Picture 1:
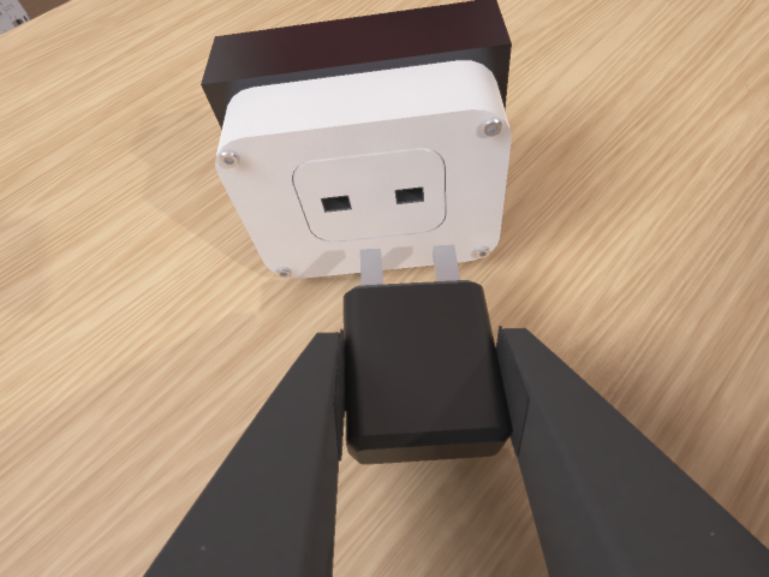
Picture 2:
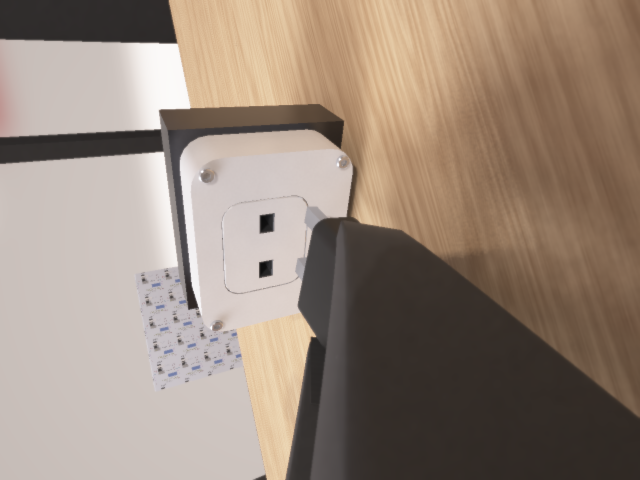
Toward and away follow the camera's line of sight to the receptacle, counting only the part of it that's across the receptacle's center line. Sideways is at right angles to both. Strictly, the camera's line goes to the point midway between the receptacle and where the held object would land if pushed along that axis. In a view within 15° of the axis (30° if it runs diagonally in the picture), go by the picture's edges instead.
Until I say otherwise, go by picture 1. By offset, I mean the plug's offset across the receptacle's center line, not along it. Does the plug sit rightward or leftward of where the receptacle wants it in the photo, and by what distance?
Rightward, 9.2 mm

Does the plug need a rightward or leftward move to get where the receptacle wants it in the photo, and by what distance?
Leftward, 9.2 mm

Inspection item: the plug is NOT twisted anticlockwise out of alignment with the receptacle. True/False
True

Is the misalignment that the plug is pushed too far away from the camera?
Yes
